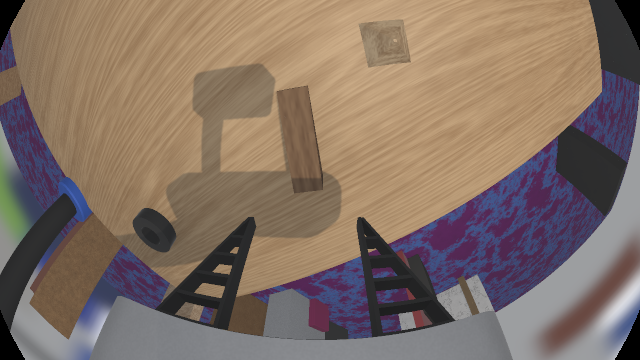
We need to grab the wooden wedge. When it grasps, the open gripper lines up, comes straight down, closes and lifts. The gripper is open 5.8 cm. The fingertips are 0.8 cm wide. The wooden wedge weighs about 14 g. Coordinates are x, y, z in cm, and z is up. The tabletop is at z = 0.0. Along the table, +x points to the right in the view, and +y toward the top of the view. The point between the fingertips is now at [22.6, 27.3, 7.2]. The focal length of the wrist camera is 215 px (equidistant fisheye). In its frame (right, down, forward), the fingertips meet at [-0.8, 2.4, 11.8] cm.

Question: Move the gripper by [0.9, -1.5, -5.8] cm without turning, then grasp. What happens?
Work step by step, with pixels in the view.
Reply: Open fingertips: [286, 187] and [357, 186]
Their height above the table: 1.3 cm
Way in: clear.
The fingers overlap it by 0.9 cm from their tips.
They only catch its edge, so the first finger pushes it aside.
Answer: A finger catches its edge, and pushes it aside.
